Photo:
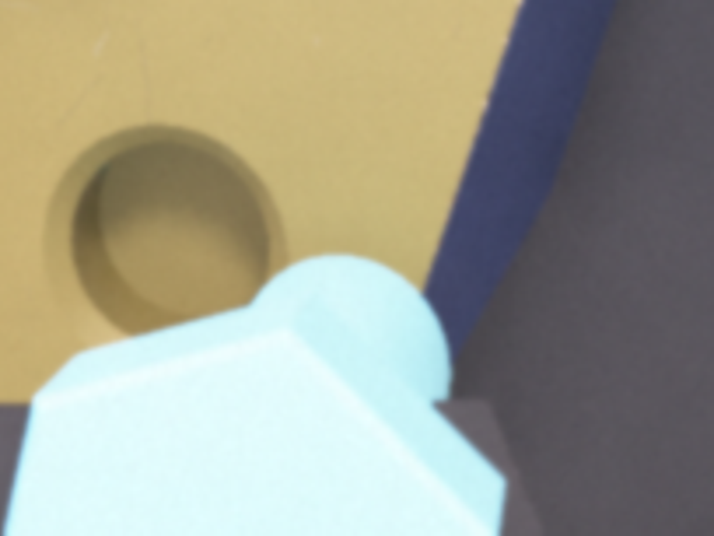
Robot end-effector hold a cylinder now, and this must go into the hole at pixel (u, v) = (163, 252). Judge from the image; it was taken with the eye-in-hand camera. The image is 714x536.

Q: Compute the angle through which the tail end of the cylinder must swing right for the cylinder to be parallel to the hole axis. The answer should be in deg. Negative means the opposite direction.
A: -1
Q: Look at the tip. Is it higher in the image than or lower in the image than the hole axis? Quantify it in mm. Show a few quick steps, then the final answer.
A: Tip at (343, 363), hole at (163, 252)
Gap along the axis ≈ 0.7 mm
Pushed straight in, it lands at (345, 359)
Its miss has a component of 93.1 px toward the bottom of the picture
Scale that way ≈ 14.08 px/mm
Offset = 93.1 / 14.08 = 6.6 mm
Answer: lower, 6.6 mm
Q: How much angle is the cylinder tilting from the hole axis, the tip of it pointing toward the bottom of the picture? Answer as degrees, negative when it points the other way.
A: 5
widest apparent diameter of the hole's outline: 213 px
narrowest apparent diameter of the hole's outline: 196 px
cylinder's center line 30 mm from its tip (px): (268, 523)
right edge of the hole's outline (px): (265, 259)
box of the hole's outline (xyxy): [64, 147, 265, 357]
